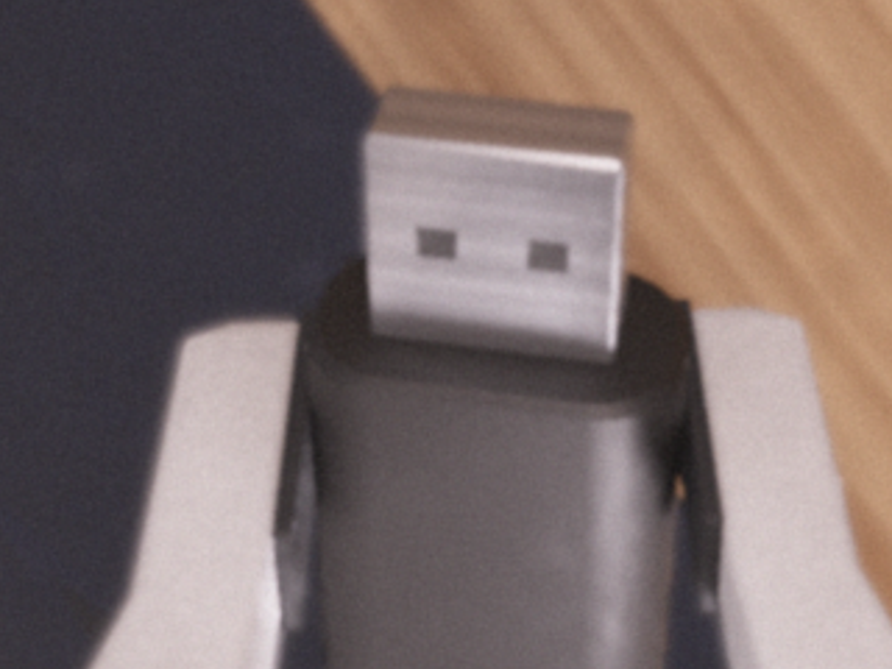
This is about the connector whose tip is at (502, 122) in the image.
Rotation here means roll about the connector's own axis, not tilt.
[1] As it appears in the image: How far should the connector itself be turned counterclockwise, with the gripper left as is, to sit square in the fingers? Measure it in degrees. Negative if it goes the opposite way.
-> 11

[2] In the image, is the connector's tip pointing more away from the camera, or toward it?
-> Toward
